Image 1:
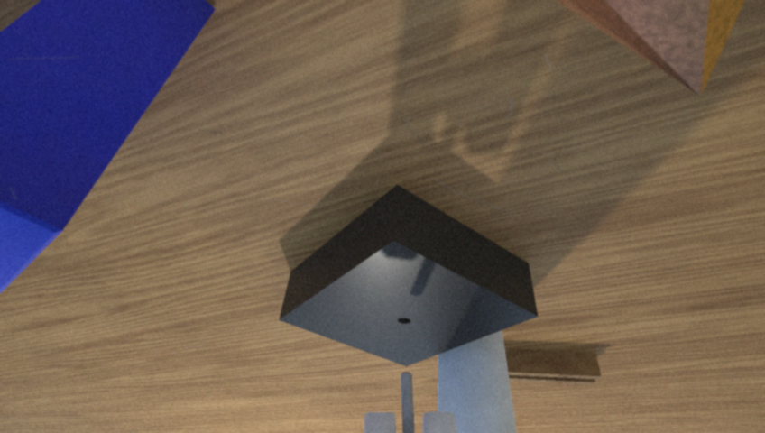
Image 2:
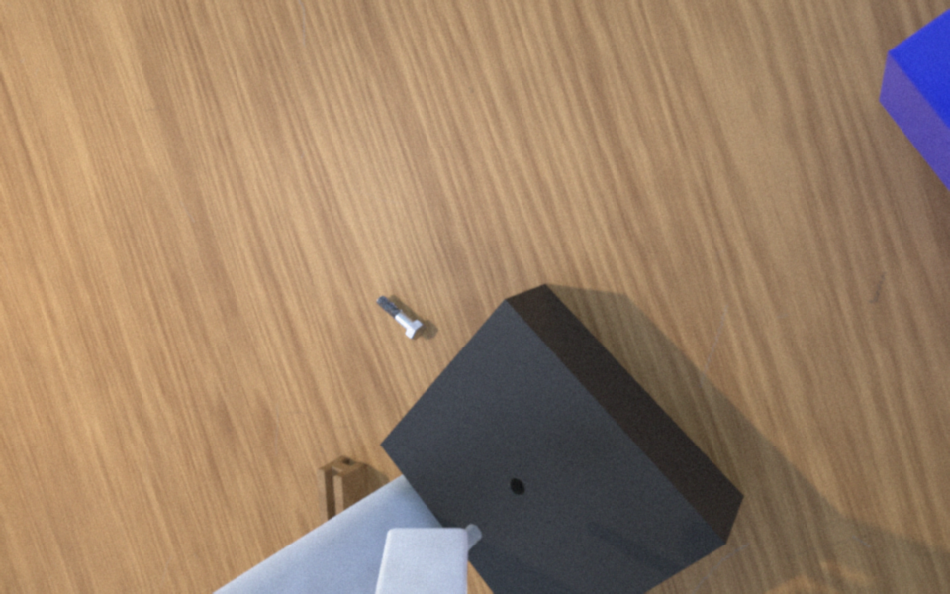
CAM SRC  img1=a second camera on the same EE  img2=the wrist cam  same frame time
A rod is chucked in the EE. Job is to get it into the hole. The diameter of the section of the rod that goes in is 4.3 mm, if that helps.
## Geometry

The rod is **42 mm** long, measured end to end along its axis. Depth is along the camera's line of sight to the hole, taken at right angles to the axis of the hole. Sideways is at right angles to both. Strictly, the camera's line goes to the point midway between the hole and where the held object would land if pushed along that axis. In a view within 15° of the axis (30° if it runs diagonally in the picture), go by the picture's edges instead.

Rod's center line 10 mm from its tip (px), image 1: (407, 401)
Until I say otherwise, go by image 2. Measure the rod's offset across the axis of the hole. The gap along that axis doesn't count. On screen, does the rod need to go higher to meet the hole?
Yes
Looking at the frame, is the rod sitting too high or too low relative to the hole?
Too low
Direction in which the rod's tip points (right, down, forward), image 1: [-0.01, -0.79, 0.61]
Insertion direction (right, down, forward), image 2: [0.54, -0.19, 0.82]
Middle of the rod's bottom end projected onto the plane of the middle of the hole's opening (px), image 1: (408, 321)
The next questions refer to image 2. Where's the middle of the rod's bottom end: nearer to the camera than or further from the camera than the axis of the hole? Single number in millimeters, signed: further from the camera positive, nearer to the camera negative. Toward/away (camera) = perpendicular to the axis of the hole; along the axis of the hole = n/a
1.3
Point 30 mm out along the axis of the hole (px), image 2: (456, 542)
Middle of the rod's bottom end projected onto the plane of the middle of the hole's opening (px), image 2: (516, 492)
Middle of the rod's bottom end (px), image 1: (406, 373)
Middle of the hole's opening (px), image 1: (404, 320)
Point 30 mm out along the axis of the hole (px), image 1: (401, 396)
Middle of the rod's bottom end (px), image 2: (475, 530)
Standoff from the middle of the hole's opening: 21.5 mm
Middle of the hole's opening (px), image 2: (516, 487)
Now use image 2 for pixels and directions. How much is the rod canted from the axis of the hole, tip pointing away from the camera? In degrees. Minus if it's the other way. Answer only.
-5
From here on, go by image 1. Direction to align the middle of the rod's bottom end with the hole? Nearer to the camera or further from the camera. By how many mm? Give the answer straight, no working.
0.1 mm nearer
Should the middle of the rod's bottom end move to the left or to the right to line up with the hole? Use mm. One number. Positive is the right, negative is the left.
-1.6
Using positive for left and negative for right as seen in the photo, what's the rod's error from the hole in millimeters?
-1.6 mm
